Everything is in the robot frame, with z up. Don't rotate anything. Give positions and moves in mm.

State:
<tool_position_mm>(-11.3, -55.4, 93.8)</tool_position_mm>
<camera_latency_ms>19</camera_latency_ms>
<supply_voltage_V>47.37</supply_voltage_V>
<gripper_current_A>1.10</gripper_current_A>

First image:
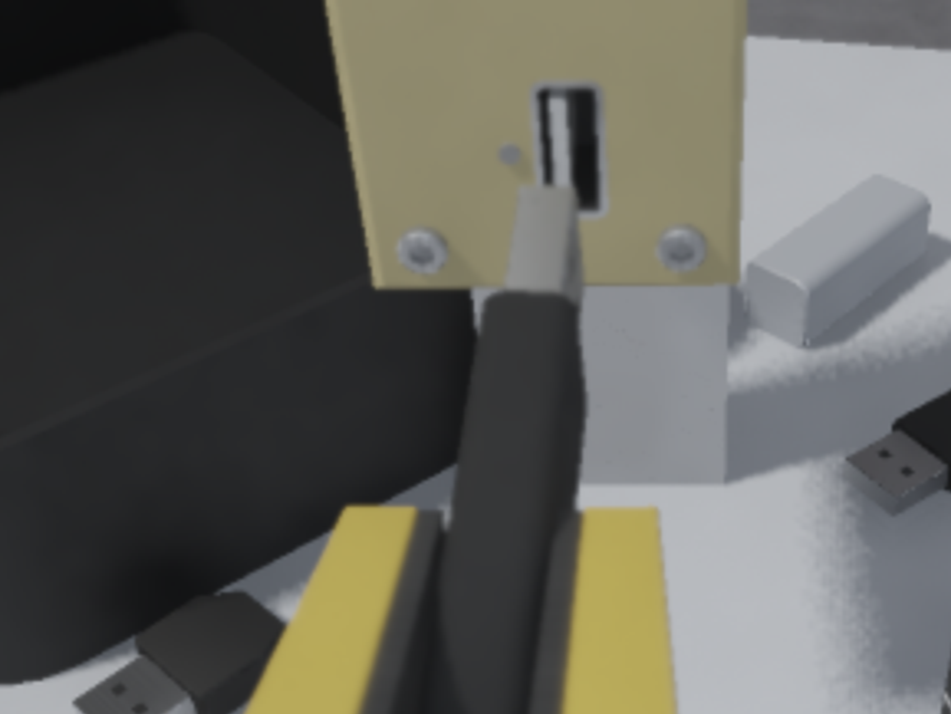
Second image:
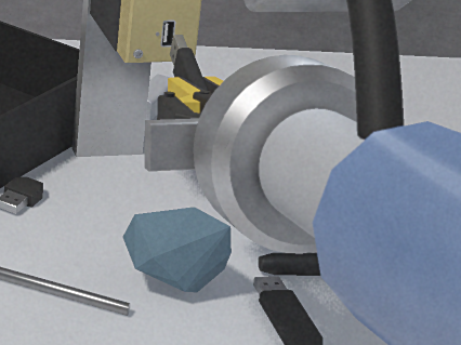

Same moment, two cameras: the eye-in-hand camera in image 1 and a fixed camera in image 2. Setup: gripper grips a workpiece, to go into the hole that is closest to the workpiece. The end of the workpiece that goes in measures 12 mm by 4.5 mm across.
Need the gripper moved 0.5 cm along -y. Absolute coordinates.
(-11.3, -60.4, 93.8)
